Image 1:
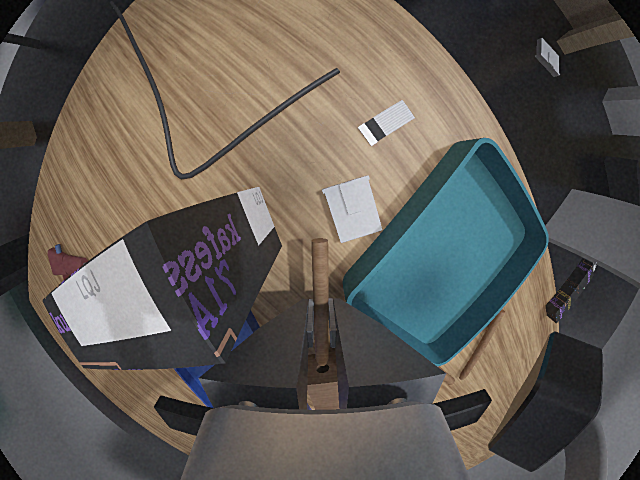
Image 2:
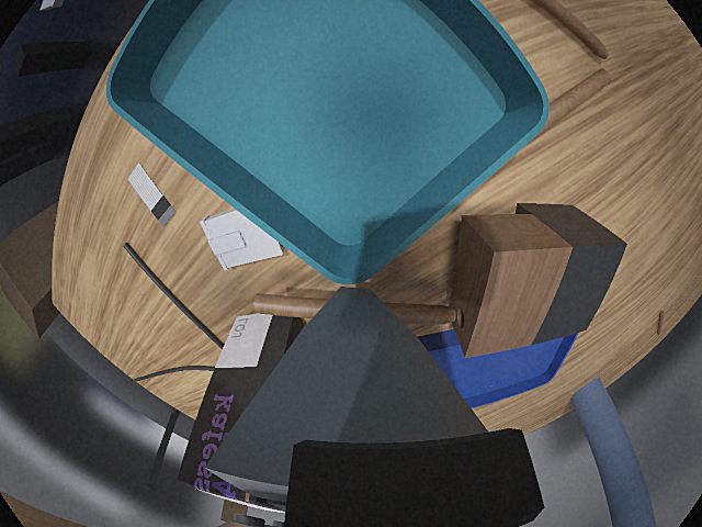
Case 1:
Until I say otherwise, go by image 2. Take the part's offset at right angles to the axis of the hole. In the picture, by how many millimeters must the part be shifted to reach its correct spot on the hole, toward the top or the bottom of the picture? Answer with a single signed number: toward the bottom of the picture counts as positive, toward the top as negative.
+1.6 mm
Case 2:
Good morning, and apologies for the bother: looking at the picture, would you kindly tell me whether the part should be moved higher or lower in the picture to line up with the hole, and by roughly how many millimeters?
Lower, by 1.6 mm
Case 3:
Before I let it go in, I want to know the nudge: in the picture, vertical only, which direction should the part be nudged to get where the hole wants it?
Down
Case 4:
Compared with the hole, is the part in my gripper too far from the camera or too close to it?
It's too far from the camera.
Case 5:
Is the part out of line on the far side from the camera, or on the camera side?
On the far side from the camera, 1.4 mm.
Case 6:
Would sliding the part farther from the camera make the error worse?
Yes
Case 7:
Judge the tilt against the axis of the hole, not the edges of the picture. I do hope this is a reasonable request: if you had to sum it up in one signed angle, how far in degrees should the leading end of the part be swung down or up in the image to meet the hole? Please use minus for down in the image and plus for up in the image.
+7°
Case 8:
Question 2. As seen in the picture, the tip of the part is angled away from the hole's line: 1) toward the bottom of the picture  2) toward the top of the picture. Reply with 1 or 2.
1
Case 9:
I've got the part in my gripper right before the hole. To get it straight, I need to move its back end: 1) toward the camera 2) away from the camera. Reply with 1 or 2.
2
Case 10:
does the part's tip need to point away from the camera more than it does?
no
